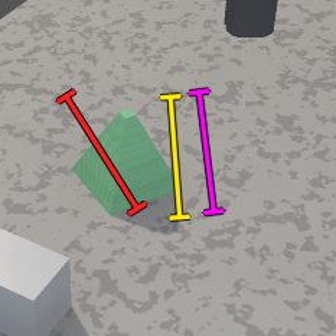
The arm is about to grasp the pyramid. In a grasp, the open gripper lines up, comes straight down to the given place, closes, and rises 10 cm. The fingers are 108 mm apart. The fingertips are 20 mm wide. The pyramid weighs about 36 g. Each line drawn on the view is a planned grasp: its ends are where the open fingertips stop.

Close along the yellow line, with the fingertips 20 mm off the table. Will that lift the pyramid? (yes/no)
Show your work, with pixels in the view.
Open fingertips: (179, 217) and (170, 96)
Way in: clear.
The fingers overlap it by 4 mm from their tips.
They meet a corner or a slope.
That's too steep for friction to hold.
Answer: no
